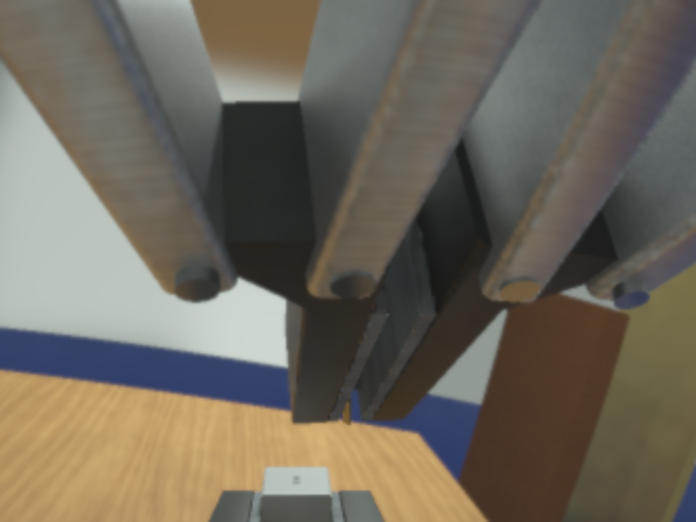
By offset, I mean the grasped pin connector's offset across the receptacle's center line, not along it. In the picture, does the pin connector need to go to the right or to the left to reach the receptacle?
It needs to go to the left.

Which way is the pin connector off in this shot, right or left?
It's off to the right.

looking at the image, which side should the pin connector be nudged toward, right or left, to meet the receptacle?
left
